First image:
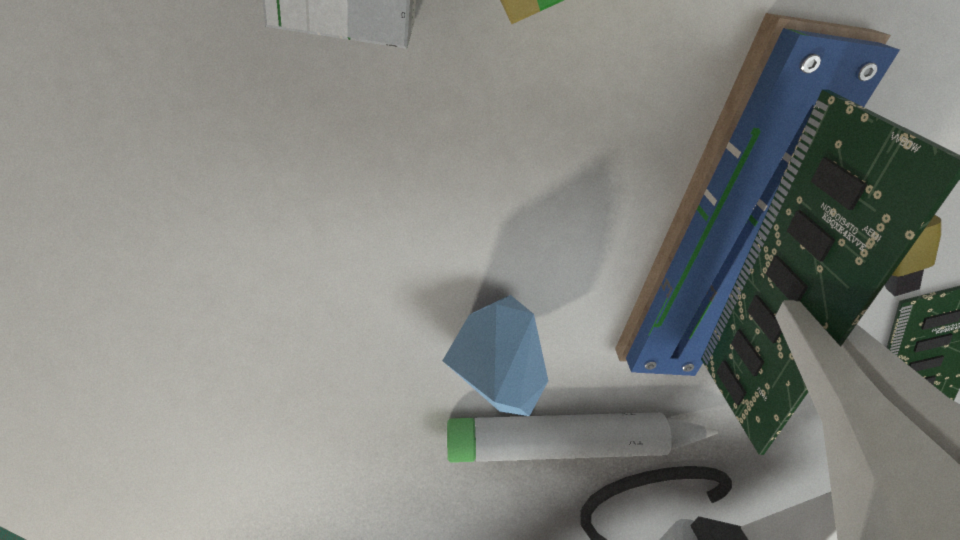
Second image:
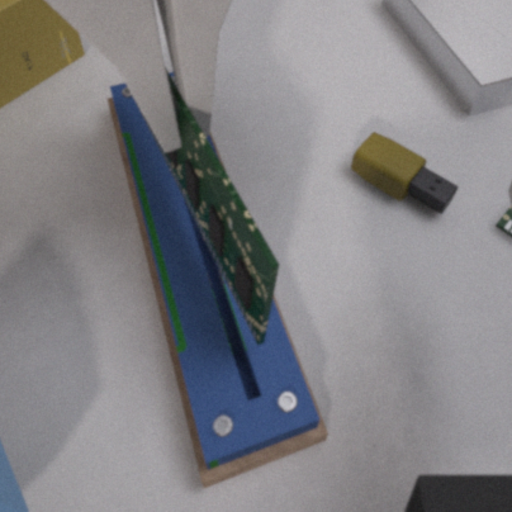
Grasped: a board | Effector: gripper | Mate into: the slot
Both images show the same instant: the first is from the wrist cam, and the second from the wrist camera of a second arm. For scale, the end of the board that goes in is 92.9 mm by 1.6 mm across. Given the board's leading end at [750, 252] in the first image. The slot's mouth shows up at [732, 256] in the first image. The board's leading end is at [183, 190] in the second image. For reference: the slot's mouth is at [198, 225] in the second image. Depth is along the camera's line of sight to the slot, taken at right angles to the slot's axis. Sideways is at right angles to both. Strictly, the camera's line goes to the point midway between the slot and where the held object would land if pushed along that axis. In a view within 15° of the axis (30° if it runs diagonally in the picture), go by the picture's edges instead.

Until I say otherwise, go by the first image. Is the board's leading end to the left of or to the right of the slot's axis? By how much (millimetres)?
Right, 4.6 mm

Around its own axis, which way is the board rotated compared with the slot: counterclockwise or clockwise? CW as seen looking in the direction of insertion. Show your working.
Across its leading end, its midline runs from [704, 354] to [819, 99]
Matched to the slot, that would run from [688, 354] to [842, 100]
So it's rolled about 8° counterclockwise
Final answer: Counterclockwise

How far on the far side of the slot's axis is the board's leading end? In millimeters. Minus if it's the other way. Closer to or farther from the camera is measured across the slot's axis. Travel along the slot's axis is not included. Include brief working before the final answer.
The first image: leading end at [750, 252], slot at [732, 256]
The second image: leading end at [183, 190], slot at [198, 225]
Let g be the gap along the axis, d the offset away from the first image's camera, and s the offset to the right in the first image
s ≈ 4.6 mm
In the first image it looks 1.6 mm out along the axis: 0.73 g + 0.69 d - 0.01 s = 1.6
In the second image it looks 9.9 mm out along the axis: 0.53 g - 0.41 d + 0.74 s = 9.9
Solving: g = 7.8 mm, d = -5.8 mm
Final answer: -5.8

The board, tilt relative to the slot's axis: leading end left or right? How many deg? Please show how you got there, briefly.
Leading end at [750, 252]
10 mm back along its center line: [770, 274]
If it were straight, that would be at [768, 274]
The difference has a component of 1.3 px right
At about 4.1 px/mm, that's 1.3 / 4.1 = 0.3 mm
Its back end leans asin(0.3 / 10) = 2° that way, so its leading end points left
Final answer: Left, 2 deg

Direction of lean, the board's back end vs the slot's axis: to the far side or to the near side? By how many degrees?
Far side, 3 deg
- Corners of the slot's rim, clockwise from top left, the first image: [810, 108], [821, 110], [679, 357], [671, 356]
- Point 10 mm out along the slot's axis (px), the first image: [748, 277]
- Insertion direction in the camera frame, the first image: [-0.04, -0.61, 0.79]
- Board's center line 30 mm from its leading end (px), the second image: [179, 114]
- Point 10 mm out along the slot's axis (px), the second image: [195, 205]
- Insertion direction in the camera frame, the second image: [0.00, 0.65, 0.76]
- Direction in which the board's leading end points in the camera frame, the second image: [-0.07, 0.66, 0.75]
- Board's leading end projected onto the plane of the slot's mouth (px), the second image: [185, 206]
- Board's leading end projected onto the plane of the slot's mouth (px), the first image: [737, 237]

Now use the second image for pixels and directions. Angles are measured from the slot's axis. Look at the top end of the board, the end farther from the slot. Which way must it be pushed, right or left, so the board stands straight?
Left

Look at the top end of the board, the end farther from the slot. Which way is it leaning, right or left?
Right
